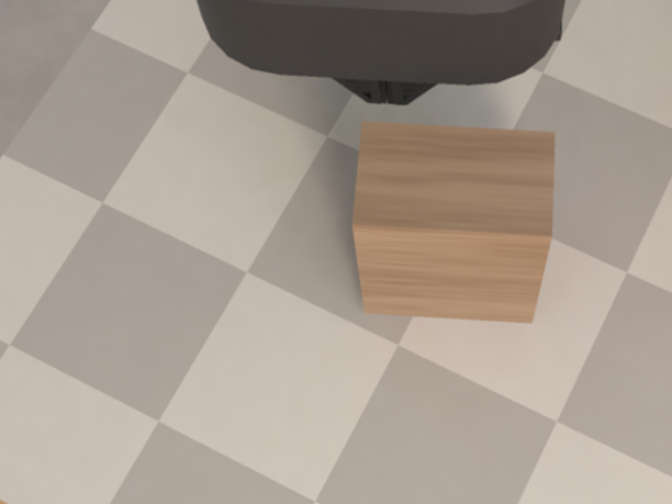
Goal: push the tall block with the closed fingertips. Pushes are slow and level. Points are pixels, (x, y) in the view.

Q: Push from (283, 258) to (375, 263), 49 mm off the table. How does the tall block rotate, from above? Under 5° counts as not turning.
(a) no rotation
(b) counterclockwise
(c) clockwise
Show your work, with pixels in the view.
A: In the view, it goes mostly right.
The center of mass is at (452, 229). Projected to the push's height, it's at (453, 218).
The push's line passes below the center of mass.
Pushing right, below the center of mass, turns it counterclockwise.
Answer: b
